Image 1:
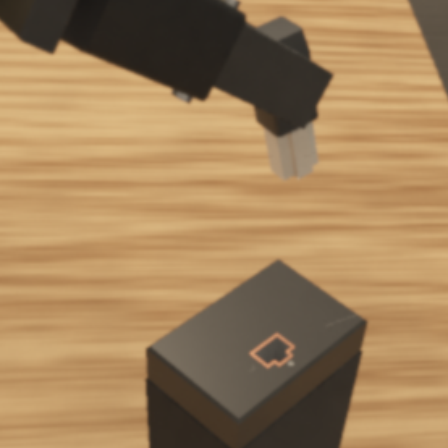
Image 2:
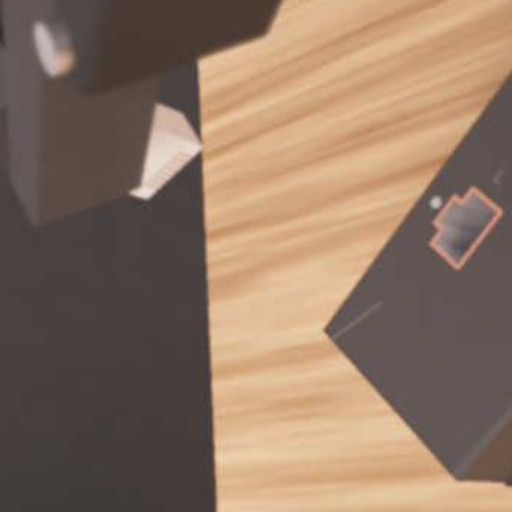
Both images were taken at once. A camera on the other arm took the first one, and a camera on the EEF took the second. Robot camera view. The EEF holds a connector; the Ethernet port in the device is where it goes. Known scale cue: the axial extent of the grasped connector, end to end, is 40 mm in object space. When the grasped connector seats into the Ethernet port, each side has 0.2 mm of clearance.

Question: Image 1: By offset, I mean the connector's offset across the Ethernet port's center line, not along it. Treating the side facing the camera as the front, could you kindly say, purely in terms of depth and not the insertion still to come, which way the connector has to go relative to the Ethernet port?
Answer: Toward the front

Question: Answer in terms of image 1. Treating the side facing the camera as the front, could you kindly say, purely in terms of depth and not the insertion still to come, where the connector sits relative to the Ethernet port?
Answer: Behind it

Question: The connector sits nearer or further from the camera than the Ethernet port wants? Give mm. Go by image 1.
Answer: Further, 1 mm.

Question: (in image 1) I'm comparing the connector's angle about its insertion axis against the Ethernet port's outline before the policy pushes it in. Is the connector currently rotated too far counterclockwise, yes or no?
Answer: No.

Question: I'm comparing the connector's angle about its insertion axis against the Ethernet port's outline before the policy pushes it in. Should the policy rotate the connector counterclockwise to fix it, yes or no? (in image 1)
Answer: Yes.

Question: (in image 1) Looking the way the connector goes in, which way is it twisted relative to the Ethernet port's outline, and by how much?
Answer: Clockwise, 13.3°

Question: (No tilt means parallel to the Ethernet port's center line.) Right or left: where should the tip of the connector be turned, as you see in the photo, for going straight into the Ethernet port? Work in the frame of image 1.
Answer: left
